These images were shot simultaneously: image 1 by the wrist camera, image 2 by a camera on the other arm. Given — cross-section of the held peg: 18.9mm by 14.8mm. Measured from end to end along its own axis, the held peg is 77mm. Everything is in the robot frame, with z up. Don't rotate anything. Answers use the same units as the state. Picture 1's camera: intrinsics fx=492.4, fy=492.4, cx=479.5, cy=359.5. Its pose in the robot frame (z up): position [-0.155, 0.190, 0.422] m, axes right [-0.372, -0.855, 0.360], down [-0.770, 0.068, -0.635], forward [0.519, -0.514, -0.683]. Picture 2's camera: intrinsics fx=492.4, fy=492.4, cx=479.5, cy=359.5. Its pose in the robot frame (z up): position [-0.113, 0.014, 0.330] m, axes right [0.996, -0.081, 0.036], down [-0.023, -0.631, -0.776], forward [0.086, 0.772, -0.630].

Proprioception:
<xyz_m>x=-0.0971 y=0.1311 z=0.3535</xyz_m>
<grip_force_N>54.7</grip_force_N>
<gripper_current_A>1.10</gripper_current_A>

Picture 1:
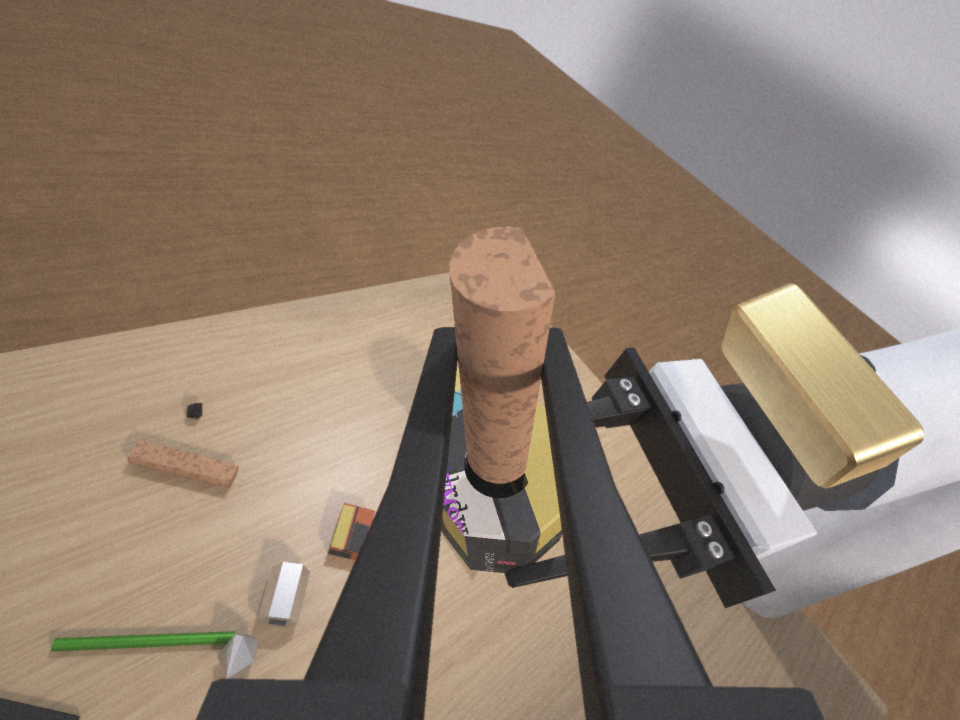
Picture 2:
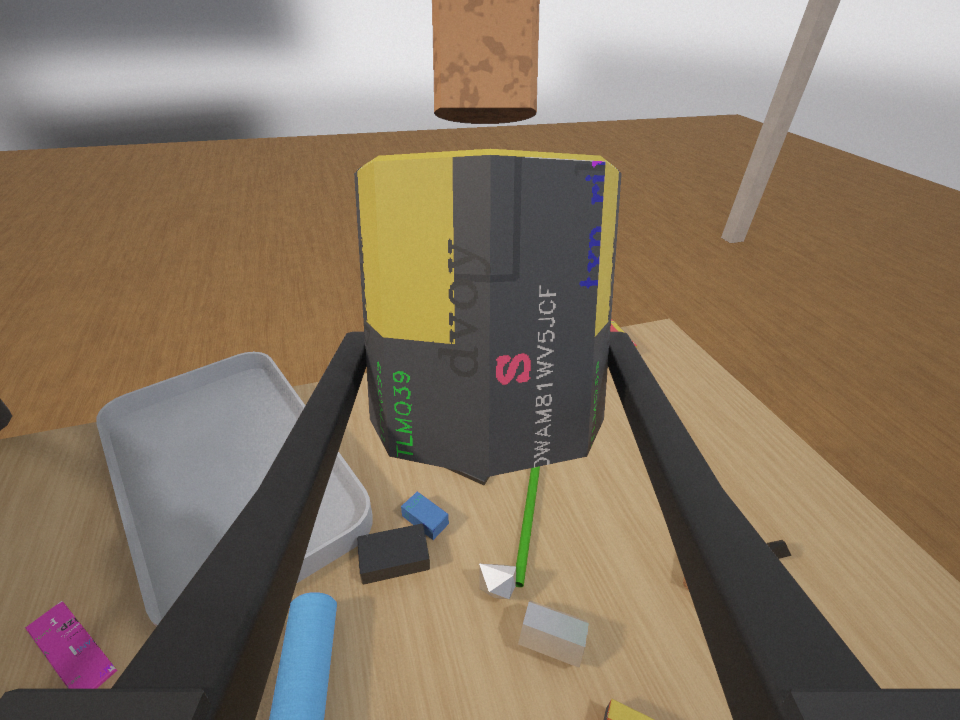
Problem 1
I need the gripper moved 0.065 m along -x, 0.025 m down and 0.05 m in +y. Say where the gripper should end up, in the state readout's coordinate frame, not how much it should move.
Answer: x=-0.1621 y=0.1811 z=0.3285
